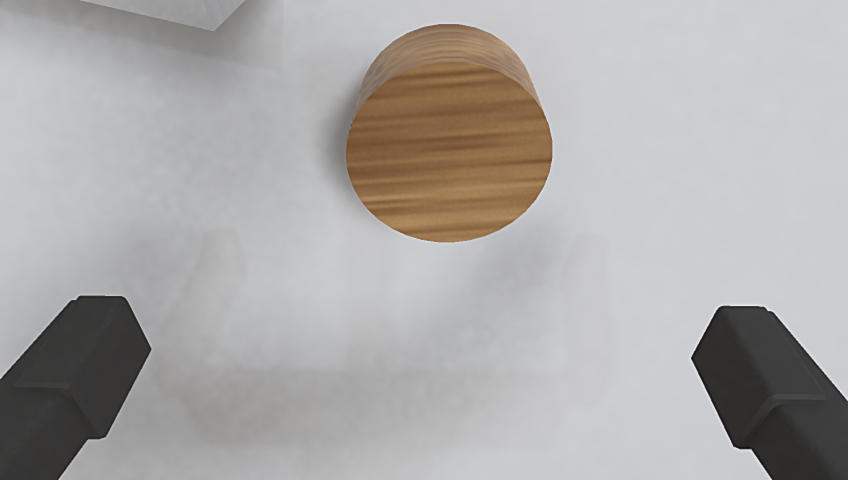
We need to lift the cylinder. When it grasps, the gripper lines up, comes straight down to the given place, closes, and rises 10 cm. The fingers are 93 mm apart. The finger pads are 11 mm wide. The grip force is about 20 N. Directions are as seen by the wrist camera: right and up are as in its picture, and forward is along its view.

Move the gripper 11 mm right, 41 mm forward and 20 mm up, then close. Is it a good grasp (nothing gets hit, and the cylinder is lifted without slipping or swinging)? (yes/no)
no
